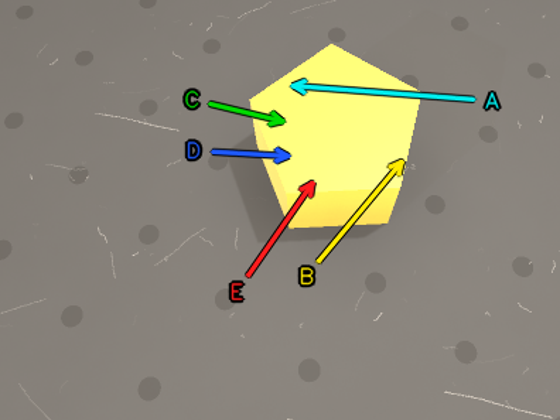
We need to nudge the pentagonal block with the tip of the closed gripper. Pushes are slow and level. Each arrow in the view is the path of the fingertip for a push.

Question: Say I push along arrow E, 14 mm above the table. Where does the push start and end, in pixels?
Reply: From (248, 275) to (312, 183)

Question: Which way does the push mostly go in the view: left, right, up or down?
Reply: up

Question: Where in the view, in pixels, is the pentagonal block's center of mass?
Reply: (335, 143)

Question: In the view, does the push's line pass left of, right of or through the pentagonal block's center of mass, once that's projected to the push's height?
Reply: Through it

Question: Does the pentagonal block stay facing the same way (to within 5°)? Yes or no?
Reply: Yes
